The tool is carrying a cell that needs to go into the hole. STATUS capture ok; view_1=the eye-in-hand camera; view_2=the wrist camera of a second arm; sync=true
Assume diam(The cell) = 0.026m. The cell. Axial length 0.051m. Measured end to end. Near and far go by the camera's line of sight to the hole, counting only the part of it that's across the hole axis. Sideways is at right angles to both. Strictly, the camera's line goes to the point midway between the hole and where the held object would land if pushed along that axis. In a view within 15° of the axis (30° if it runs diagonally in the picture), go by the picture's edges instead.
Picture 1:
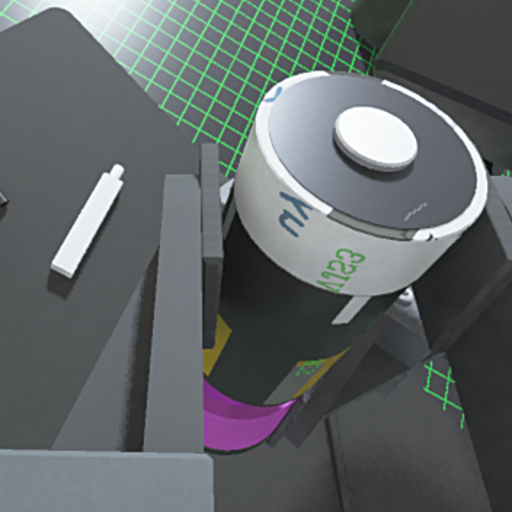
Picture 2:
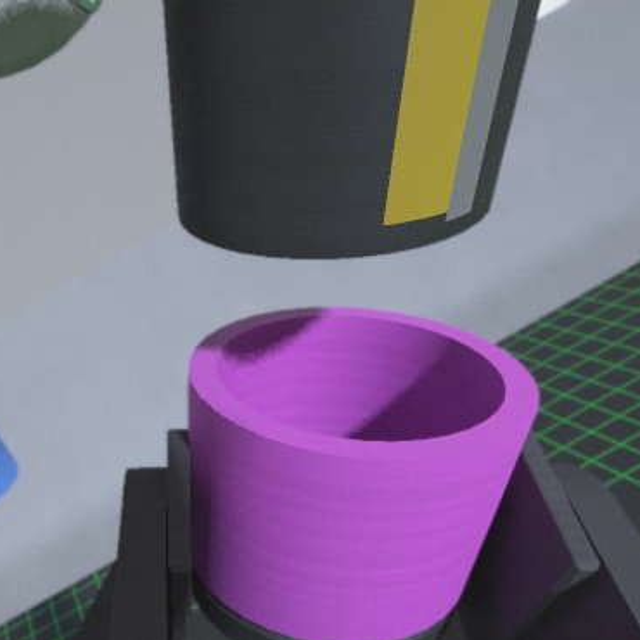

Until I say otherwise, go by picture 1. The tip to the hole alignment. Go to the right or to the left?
Left
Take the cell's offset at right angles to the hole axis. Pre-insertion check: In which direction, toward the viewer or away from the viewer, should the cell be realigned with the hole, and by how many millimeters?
Away from the viewer, 4 mm
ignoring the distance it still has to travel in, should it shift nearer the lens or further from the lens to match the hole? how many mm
further from the lens, 4 mm
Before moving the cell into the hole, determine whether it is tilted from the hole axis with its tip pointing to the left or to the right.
Left
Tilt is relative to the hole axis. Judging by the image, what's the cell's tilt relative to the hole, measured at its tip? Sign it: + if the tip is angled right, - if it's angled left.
-5°
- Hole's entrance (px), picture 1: (235, 341)
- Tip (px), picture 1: (253, 336)
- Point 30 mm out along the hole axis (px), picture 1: (261, 264)
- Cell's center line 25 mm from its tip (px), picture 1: (297, 264)
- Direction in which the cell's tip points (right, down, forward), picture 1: [-0.14, 0.61, 0.78]
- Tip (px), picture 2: (326, 206)
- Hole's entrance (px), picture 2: (354, 367)
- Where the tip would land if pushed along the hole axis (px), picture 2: (306, 353)
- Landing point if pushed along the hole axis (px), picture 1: (242, 365)
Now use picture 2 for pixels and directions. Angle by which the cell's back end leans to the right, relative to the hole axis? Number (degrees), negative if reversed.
-3
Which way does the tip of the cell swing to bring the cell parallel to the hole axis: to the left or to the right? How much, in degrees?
3° left
